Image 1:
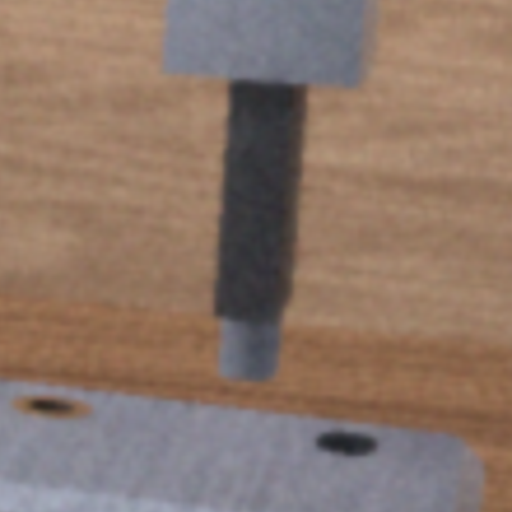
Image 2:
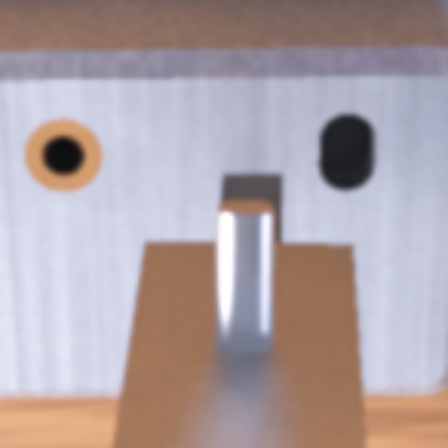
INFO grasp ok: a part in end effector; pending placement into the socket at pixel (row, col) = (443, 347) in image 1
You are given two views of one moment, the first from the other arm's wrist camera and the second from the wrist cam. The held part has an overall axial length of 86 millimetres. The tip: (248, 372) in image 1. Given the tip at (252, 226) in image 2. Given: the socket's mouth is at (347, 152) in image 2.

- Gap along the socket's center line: 6.0 mm
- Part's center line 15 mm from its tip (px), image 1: (262, 186)
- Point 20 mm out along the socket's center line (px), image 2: (362, 248)

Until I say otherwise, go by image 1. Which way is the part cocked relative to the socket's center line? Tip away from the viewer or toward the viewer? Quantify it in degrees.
2.9° toward

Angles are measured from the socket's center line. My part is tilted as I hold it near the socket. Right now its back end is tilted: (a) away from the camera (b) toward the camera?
a
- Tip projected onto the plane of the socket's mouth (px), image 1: (241, 444)

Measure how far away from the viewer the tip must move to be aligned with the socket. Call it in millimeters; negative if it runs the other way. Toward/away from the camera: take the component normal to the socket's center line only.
3.7

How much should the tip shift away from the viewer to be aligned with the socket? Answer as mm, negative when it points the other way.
3.7
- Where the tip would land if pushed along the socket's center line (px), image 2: (251, 199)
